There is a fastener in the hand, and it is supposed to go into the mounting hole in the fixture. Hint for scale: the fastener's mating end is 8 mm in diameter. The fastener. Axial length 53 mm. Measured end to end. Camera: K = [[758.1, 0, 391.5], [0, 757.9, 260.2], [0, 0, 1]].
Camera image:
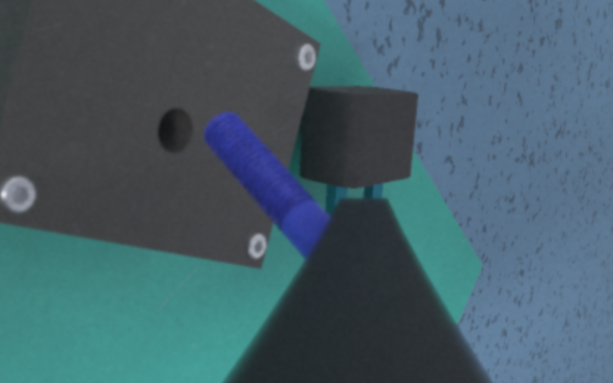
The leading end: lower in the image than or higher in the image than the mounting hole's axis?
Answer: higher

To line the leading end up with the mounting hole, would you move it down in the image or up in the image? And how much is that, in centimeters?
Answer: 0.20 cm down

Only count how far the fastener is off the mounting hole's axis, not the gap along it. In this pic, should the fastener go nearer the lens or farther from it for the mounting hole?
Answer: Farther

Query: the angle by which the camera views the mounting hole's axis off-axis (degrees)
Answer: 42.7

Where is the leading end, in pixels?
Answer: (222, 129)

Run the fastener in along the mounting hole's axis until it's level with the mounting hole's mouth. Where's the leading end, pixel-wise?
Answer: (147, 115)

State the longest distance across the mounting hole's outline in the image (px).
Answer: 46

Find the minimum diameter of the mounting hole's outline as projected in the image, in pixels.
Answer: 35

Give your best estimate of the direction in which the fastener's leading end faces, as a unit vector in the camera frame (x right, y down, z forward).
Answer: [-0.60, -0.65, 0.46]

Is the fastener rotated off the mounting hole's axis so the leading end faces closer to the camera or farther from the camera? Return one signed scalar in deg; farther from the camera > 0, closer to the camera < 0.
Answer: 5.8

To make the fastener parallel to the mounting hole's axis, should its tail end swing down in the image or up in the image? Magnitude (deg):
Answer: 27.5° up

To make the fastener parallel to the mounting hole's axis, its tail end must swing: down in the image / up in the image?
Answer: up

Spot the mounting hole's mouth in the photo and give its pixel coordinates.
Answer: (175, 130)

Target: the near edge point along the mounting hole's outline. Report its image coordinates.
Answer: (158, 127)
